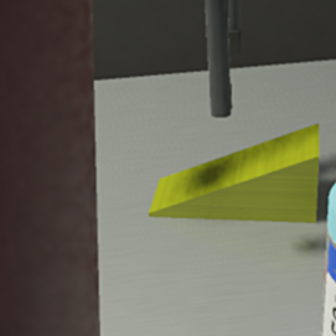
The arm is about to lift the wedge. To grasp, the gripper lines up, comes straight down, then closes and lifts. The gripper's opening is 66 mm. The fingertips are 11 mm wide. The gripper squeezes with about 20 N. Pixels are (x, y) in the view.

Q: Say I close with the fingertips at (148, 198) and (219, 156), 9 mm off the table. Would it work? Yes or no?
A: No
